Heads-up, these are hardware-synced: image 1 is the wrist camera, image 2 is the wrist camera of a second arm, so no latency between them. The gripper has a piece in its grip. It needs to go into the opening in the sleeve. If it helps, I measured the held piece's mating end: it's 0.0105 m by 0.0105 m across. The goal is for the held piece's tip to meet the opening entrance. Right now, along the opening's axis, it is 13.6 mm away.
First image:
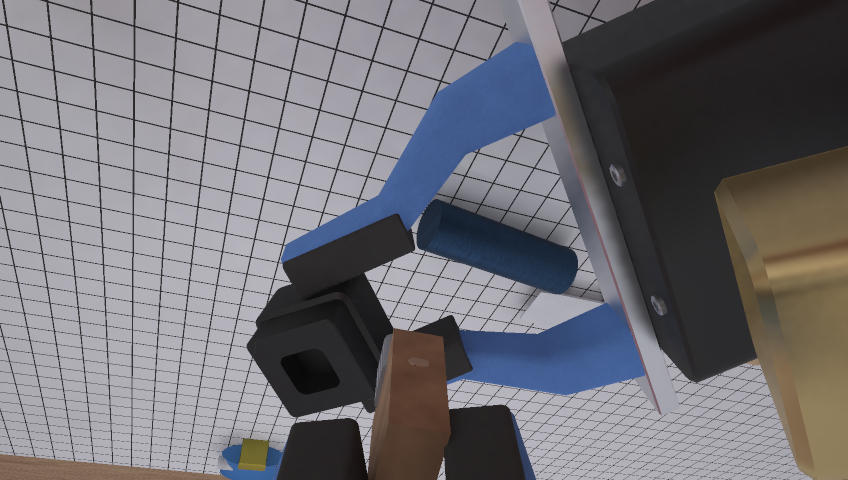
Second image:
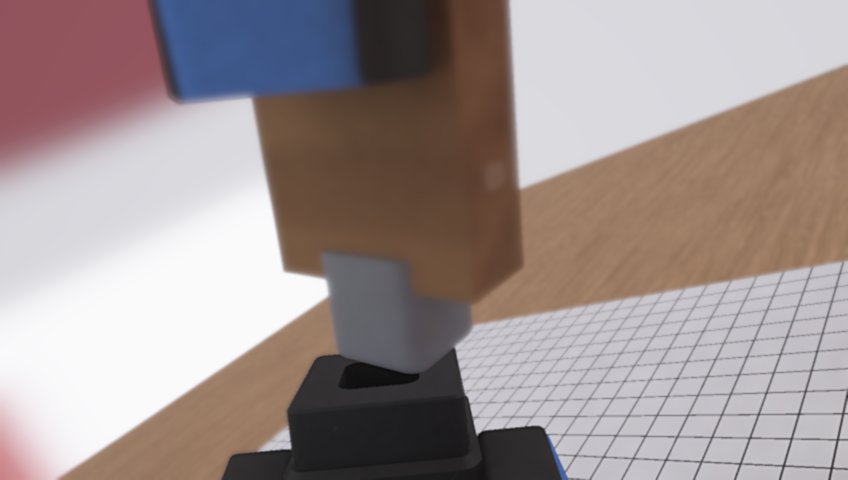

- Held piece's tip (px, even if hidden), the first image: [407, 357]
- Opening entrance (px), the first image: [310, 372]
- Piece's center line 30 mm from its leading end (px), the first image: [404, 473]
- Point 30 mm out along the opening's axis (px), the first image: [260, 472]
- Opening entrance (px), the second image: [380, 372]
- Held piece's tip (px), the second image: [405, 341]
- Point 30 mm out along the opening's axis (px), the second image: [359, 175]
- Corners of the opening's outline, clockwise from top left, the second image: [346, 363], [419, 356], [419, 382], [335, 390]
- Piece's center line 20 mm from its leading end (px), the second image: [381, 135]
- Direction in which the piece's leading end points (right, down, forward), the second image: [0.10, 0.95, 0.28]
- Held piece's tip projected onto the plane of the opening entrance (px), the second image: [419, 472]
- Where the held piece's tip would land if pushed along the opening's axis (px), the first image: [417, 319]
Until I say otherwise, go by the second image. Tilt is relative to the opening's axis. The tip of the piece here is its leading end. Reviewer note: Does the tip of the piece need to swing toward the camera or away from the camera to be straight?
The tip needs to swing 10° toward the camera.
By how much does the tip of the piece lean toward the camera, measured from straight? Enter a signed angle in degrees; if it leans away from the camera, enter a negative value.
-10°
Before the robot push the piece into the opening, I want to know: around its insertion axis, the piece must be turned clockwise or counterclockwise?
Counterclockwise
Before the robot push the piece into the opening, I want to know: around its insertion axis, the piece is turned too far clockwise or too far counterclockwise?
Too far clockwise
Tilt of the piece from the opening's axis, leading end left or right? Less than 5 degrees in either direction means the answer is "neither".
neither
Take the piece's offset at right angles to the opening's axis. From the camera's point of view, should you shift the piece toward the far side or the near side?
The far side
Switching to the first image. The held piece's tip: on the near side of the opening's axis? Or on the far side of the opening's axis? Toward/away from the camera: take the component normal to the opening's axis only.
Near side
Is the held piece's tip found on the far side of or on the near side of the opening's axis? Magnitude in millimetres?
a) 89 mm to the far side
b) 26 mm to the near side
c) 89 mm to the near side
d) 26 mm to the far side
b
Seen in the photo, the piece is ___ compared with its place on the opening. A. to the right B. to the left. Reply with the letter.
A
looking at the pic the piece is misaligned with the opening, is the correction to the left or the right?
to the left
